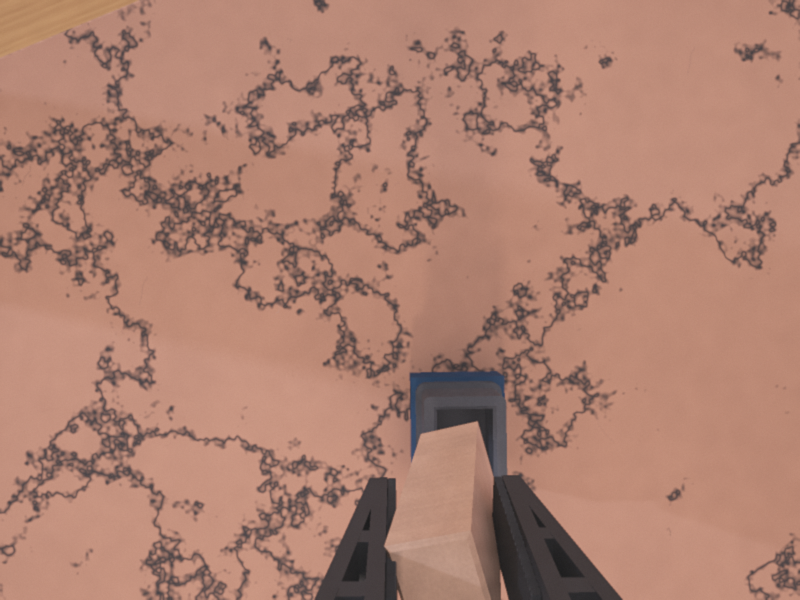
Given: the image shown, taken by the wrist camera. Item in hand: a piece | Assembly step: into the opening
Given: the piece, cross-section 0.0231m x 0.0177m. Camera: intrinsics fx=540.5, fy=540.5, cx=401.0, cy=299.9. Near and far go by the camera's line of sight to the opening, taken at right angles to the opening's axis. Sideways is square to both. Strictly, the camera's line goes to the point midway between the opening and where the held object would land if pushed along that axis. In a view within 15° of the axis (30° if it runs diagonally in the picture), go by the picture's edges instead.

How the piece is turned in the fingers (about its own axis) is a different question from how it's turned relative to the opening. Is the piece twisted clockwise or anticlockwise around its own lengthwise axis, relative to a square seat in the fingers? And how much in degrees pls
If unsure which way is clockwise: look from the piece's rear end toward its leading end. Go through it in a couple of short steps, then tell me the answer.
Across its leading end, its midline runs from (434, 467) to (484, 456)
Square in the fingers, that would run from (433, 460) to (485, 463)
So it's rolled about 16° anticlockwise
Answer: 16° anticlockwise
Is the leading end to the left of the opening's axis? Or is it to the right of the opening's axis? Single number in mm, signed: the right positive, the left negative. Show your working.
Leading end at (459, 461), opening at (465, 446)
Gap along the axis ≈ 13.3 mm
Pushed straight in, it lands at (454, 450)
Its miss has a component of 11.6 px to the left
Scale that way ≈ 3.04 px/mm
Offset = 11.6 / 3.04 = 3.8 mm
Answer: -3.8
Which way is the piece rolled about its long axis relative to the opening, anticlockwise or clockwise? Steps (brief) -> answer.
Across its leading end, its midline runs from (434, 467) to (484, 456)
Matched to the opening, that would run from (433, 460) to (485, 463)
So it's rolled about 15° anticlockwise
Answer: anticlockwise
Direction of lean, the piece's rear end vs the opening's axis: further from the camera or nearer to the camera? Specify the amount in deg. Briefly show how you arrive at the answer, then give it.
Leading end at (459, 461)
50 mm back along its center line: (446, 562)
If it were straight, that would be at (487, 530)
The difference has a component of 15.4 px further from the camera
At about 4.7 px/mm, that's 15.4 / 4.7 = 3.3 mm
Its rear end leans asin(3.3 / 50) = 4° that way, so its leading end points nearer to the camera
Answer: 4° further
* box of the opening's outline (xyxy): [436, 409, 494, 483]
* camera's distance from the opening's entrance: 18.6 cm
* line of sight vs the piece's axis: 25°
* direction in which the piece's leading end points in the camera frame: [0.16, -0.14, 0.98]
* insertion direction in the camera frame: [-0.01, 0.01, 1.00]
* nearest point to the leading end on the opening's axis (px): (471, 457)
